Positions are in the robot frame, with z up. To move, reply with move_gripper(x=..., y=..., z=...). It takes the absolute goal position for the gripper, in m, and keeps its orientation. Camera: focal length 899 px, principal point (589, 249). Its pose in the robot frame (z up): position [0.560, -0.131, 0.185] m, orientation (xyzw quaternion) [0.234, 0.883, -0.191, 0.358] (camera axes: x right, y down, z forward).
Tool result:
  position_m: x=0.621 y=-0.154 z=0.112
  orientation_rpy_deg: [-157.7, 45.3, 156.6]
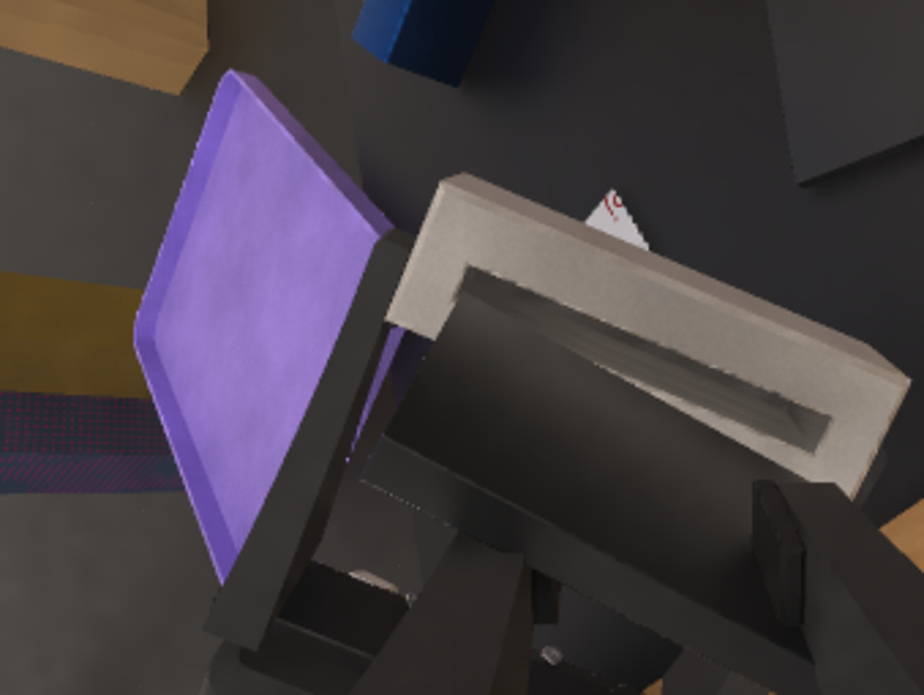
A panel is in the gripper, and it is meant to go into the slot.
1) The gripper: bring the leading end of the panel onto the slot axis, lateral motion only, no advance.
move_gripper(x=0.618, y=-0.156, z=0.112)
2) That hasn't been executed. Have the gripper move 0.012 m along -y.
move_gripper(x=0.621, y=-0.166, z=0.112)
